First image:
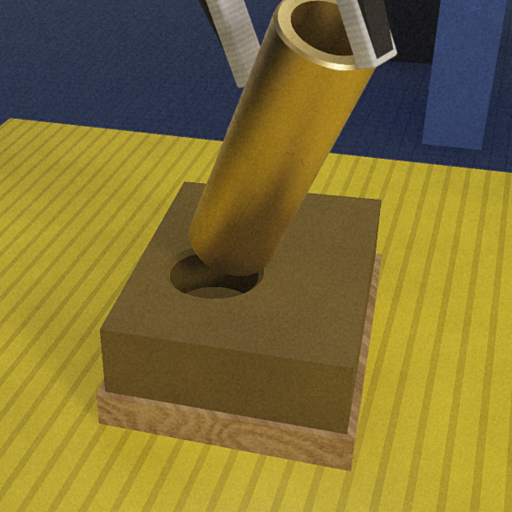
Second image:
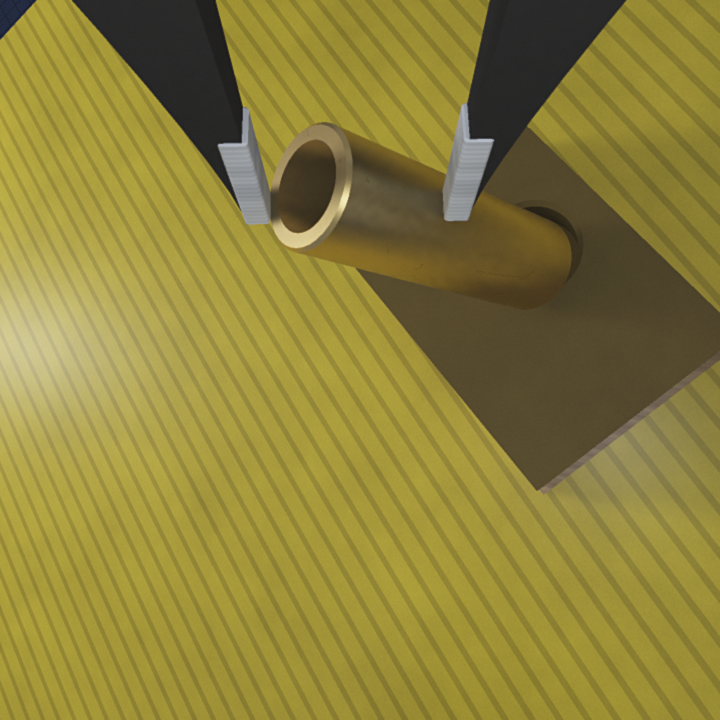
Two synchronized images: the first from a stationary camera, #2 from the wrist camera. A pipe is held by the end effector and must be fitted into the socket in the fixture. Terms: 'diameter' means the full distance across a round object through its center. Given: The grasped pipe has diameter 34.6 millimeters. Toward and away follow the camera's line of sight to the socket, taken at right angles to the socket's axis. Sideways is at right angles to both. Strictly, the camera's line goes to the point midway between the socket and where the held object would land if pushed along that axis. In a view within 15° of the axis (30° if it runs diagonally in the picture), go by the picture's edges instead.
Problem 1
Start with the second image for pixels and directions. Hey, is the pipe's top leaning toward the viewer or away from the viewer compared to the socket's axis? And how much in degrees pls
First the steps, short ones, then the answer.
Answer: Lower end at [529, 264]
50 mm back along its center line: [443, 234]
If it were straight, that would be at [509, 223]
The difference has a component of 25.0 px away from the viewer
At about 3.01 px/mm, that's 25.0 / 3.01 = 8.3 mm
Its top leans asin(8.3 / 50) = 10° that way, so its lower end points toward the viewer
Final answer: away, 10 deg

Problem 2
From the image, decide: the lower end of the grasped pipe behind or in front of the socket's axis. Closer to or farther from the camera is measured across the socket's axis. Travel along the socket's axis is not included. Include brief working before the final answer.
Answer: The second image: lower end at [529, 264], socket at [530, 248]
The first image: lower end at [231, 239], socket at [213, 270]
Let g be the gap along the axis, d the offset away from the second image's camera, and s the offset to the right in the second image
s ≈ -2.9 mm
In the second image it looks -5.2 mm out along the axis: 0.29 g + 0.96 d + 0.02 s = -5.2
In the first image it looks 12.2 mm out along the axis: 0.84 g - 0.47 d + 0.28 s = 12.2
Solving: g = 10.7 mm, d = -8.6 mm
Final answer: in front

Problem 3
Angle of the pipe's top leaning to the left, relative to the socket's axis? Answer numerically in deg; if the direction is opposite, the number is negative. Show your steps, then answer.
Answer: Lower end at [529, 264]
50 mm back along its center line: [443, 234]
If it were straight, that would be at [509, 223]
The difference has a component of 66.4 px to the left
At about 3.28 px/mm, that's 66.4 / 3.28 = 20.2 mm
Its top leans asin(20.2 / 50) = 24° that way, so its lower end points to the right
Final answer: 24

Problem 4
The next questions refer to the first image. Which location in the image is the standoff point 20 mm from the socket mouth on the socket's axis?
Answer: [213, 227]

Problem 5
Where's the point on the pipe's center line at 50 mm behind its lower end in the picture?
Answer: [271, 154]

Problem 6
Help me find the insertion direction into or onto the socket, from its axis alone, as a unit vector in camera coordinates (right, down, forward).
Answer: [0.07, 0.85, 0.52]

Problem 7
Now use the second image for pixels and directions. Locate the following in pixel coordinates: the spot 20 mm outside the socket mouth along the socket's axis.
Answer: [524, 233]

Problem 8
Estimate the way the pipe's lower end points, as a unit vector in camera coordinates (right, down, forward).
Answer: [0.73, 0.09, 0.68]

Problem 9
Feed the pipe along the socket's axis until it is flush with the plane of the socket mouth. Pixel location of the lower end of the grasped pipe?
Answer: [532, 270]

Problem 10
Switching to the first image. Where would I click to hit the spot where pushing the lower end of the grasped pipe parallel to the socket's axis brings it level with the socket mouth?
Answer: [231, 262]

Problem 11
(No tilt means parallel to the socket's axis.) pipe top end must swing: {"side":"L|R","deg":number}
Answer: {"side":"L","deg":15}

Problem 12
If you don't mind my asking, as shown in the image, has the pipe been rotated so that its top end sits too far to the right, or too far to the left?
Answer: Its top end sits 15° too far to the right.
